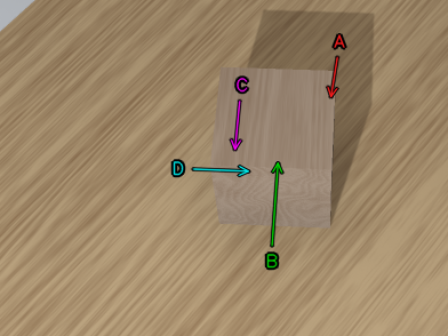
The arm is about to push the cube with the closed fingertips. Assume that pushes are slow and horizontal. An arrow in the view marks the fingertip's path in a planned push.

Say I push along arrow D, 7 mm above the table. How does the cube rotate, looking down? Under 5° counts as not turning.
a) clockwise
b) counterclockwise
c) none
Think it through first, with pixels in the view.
The push goes from (193, 169) to (248, 171).
In the view, it goes mostly right.
The center of mass is at (276, 149). Projected to the push's height, it's at (277, 172).
The push's line passes through the center of mass.
Pushing right, through the center of mass, slides it with almost no turn.
Answer: c
